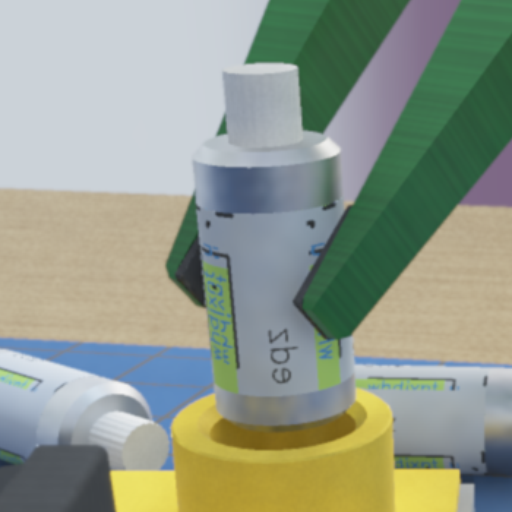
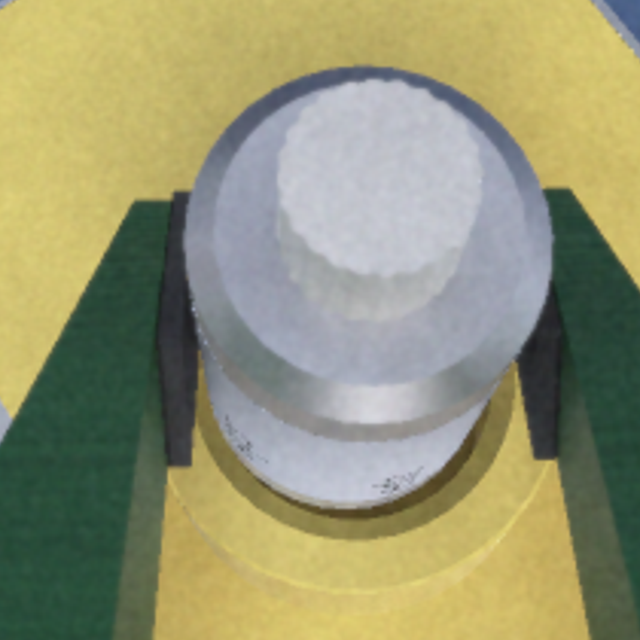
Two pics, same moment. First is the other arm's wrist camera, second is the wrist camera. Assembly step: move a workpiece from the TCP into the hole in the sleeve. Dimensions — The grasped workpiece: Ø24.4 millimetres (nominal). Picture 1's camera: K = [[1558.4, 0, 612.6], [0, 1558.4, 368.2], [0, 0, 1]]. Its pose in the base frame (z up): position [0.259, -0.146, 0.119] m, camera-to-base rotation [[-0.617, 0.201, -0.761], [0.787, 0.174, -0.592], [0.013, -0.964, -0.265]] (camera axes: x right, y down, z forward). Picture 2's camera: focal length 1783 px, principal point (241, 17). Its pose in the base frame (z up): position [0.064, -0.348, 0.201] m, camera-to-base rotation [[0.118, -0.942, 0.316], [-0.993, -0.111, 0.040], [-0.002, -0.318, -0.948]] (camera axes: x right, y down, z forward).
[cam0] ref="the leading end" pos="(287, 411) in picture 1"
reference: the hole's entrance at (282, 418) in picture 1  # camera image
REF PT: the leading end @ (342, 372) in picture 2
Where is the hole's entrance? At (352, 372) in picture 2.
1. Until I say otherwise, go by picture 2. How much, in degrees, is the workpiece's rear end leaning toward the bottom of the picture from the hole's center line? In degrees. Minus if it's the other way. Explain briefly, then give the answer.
Leading end at (342, 372)
50 mm back along its center line: (370, 223)
If it were straight, that would be at (345, 220)
The difference has a component of 2.7 px toward the bottom of the picture
At about 14.99 px/mm, that's 2.7 / 14.99 = 0.2 mm
Its rear end leans asin(0.2 / 50) = 0° that way
=> 0
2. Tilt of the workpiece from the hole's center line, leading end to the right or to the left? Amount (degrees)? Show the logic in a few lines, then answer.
Leading end at (342, 372)
50 mm back along its center line: (370, 223)
If it were straight, that would be at (345, 220)
The difference has a component of 25.3 px to the right
At about 15.5 px/mm, that's 25.3 / 15.5 = 1.6 mm
Its rear end leans asin(1.6 / 50) = 2° that way, so its leading end points to the left
=> 2 degrees left
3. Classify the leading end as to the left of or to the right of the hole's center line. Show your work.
Leading end at (342, 372), hole at (352, 372)
Gap along the axis ≈ 1.4 mm
Pushed straight in, it lands at (342, 375)
Its miss has a component of 10.1 px to the left
Scale that way ≈ 10.97 px/mm
Offset = 10.1 / 10.97 = 0.9 mm
=> left
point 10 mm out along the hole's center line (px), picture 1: (279, 365)
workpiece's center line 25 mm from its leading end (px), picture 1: (276, 275)
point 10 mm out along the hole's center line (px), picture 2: (353, 349)
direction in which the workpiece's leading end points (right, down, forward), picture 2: [0.01, 0.38, 0.93]
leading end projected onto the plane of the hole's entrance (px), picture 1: (288, 418)
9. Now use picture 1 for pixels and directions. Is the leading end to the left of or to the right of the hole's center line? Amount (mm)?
0.9 mm right
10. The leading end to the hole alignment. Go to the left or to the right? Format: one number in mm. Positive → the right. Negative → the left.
-0.9
